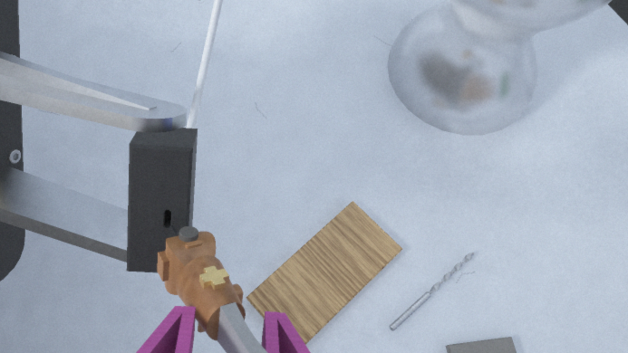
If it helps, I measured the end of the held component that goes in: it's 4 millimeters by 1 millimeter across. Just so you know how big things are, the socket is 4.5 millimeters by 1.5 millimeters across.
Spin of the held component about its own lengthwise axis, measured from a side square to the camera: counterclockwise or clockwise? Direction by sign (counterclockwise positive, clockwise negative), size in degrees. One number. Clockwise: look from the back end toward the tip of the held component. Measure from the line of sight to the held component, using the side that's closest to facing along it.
-26.9

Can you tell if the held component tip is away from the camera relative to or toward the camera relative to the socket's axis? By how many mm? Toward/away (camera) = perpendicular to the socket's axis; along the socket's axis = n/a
away, 1.3 mm

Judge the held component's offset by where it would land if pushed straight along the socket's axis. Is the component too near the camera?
No

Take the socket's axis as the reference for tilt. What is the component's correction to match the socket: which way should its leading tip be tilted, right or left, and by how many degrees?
Right, 27.7 degrees

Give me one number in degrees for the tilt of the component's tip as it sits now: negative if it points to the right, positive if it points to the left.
+27.7°

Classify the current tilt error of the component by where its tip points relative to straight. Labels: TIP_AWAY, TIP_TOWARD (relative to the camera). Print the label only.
TIP_TOWARD

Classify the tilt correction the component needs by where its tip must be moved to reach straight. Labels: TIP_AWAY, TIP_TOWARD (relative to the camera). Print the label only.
TIP_AWAY
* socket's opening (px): [167, 219]
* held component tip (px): [171, 232]
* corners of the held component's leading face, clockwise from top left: [169, 225], [173, 224], [172, 239], [168, 239]
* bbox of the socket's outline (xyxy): [164, 210, 171, 228]
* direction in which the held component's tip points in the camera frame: [-0.46, -0.42, 0.78]
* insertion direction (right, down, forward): [-0.03, -0.28, 0.96]
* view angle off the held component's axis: 40.6°
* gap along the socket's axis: 3.2 mm
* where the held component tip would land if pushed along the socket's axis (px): [172, 226]
